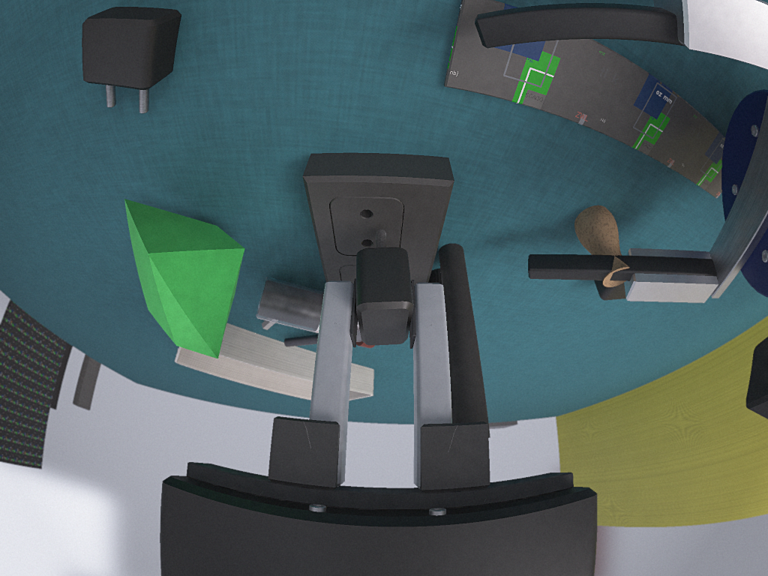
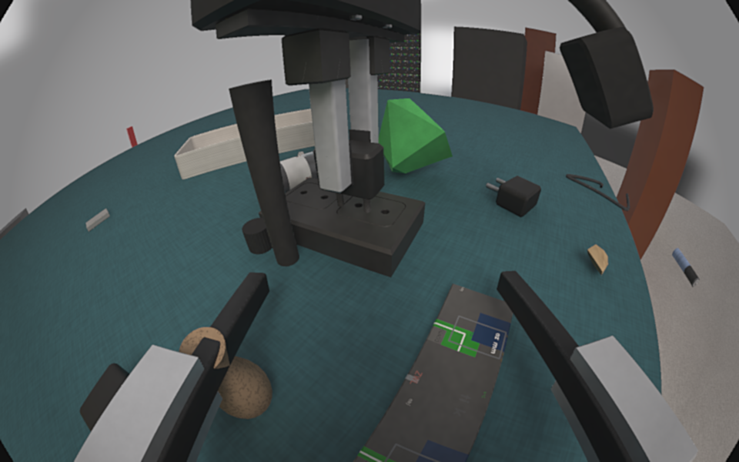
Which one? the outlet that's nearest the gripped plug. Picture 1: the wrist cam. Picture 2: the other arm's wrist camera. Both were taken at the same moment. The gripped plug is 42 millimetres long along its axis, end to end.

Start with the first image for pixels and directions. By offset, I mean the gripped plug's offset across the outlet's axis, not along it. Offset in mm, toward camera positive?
-9.1 mm
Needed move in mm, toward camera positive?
9.1 mm
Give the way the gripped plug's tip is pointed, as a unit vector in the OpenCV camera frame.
[-0.04, -0.85, 0.52]
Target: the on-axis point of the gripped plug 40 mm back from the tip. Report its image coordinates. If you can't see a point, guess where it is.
x=384, y=323
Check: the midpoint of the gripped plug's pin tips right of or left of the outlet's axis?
Right
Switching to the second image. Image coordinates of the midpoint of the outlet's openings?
x=371, y=208
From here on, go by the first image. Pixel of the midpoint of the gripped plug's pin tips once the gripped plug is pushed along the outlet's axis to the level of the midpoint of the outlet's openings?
x=380, y=243
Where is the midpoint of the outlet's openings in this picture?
x=367, y=229
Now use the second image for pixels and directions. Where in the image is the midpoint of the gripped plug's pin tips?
x=353, y=208
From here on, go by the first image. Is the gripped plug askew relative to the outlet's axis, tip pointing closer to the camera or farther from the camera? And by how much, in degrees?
0°
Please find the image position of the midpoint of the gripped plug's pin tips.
x=380, y=245
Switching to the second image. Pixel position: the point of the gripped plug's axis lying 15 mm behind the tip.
x=351, y=187
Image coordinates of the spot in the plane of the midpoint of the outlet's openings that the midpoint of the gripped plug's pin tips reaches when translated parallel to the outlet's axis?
x=354, y=209
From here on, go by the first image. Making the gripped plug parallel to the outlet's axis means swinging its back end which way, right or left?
Left
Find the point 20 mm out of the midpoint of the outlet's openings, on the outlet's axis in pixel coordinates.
x=364, y=265
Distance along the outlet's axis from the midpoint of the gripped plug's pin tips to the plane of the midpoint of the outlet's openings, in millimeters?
1.2 mm
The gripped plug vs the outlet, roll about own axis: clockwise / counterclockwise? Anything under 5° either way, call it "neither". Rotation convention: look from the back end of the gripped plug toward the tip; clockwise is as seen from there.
neither
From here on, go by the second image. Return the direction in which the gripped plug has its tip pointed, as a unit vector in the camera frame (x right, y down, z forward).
[0.05, 0.76, 0.64]
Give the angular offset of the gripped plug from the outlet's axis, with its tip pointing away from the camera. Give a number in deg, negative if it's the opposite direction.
3
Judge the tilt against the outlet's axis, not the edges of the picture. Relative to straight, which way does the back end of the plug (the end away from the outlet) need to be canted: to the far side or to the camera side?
Far side
